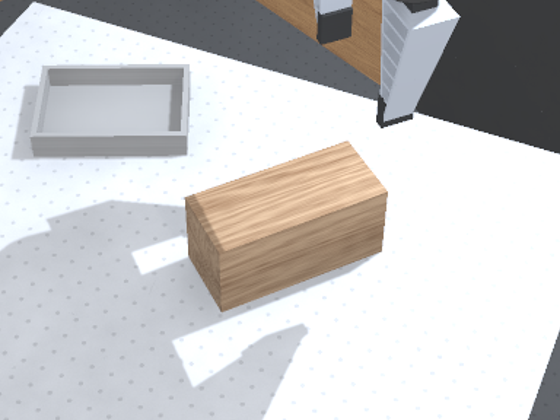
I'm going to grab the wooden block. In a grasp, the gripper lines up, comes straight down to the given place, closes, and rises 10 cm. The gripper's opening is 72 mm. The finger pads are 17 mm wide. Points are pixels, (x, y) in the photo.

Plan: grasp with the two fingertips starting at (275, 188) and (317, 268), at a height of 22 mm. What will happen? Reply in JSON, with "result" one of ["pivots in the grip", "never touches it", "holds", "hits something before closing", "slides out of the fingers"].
{"result": "holds"}
